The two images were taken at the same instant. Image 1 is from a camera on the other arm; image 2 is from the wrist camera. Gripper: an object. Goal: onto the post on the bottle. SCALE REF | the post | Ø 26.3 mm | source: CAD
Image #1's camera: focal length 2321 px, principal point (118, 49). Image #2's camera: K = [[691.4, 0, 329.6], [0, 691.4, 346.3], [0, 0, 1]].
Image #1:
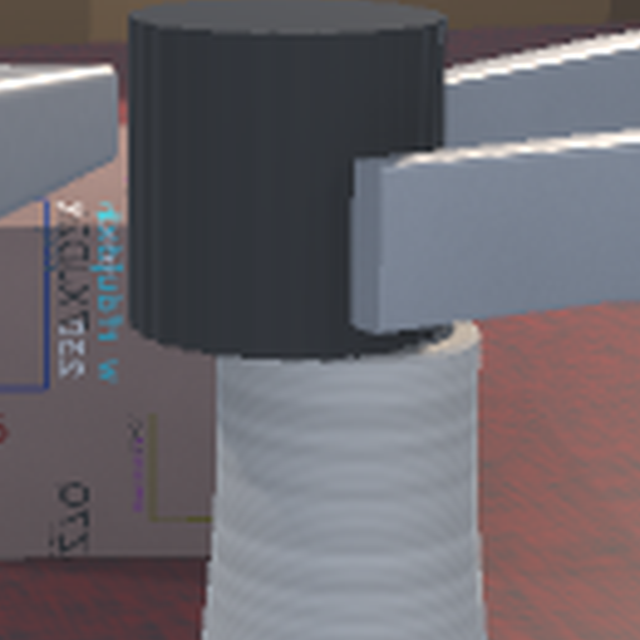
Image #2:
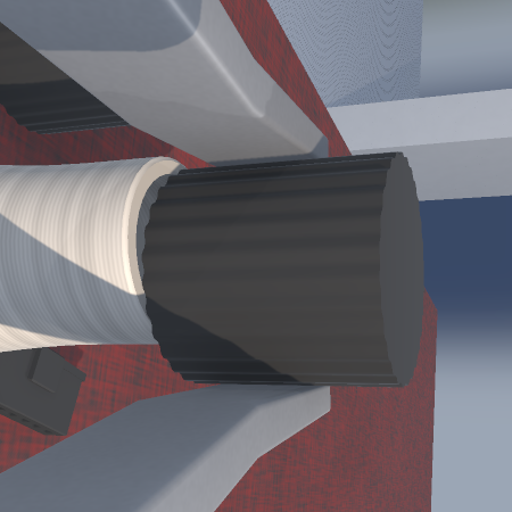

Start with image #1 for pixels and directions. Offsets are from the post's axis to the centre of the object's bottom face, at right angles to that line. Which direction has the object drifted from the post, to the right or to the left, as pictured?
It has drifted to the left.

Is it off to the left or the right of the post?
left

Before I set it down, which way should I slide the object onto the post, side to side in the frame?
Right
